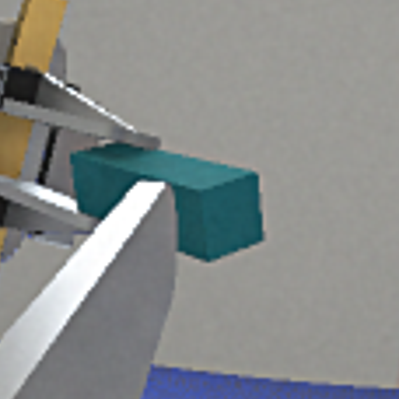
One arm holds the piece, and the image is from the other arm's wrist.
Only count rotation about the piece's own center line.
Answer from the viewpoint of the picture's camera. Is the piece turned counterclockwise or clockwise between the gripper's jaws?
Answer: counterclockwise

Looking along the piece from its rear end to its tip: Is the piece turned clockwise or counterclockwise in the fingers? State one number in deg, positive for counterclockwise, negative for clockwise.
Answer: -25

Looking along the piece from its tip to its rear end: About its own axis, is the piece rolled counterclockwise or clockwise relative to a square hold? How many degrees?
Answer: counterclockwise, 25 degrees
